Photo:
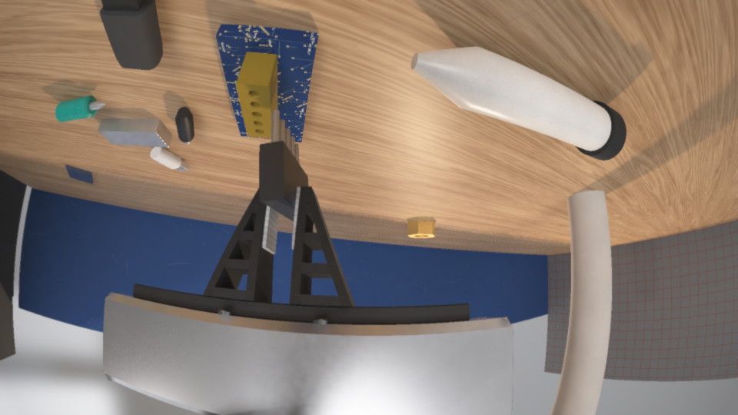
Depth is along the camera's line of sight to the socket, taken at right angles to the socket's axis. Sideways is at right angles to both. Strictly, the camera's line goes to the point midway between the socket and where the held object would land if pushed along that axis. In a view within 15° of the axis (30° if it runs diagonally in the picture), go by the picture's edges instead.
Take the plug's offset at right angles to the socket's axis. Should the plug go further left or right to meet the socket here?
left

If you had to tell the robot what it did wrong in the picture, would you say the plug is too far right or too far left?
I'd say it's too far right.

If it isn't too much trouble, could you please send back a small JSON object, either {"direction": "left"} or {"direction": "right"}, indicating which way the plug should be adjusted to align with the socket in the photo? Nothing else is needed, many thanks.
{"direction": "left"}

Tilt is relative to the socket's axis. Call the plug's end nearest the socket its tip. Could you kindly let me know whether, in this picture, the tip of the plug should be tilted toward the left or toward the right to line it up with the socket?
The tip should be tilted toward the right.

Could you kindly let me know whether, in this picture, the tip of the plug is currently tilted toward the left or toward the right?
The tip is tilted toward the left.

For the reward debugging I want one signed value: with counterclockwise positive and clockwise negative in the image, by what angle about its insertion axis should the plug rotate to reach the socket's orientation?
-16°

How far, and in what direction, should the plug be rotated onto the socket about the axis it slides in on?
16 degrees clockwise

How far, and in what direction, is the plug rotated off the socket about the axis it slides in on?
16 degrees counterclockwise
